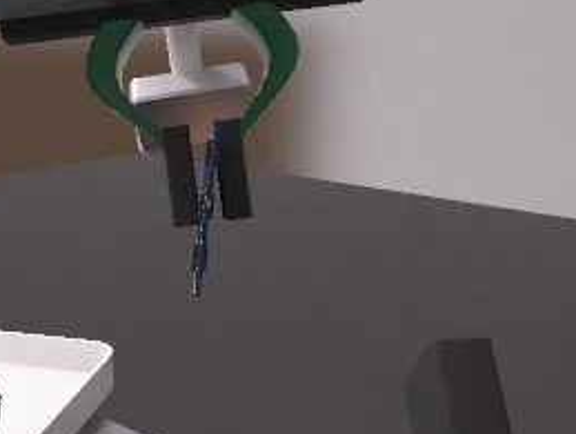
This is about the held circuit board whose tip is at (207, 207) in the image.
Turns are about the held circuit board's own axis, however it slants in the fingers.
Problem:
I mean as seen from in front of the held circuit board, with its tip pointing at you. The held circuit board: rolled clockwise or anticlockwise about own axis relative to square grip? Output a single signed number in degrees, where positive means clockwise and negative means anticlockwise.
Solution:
15
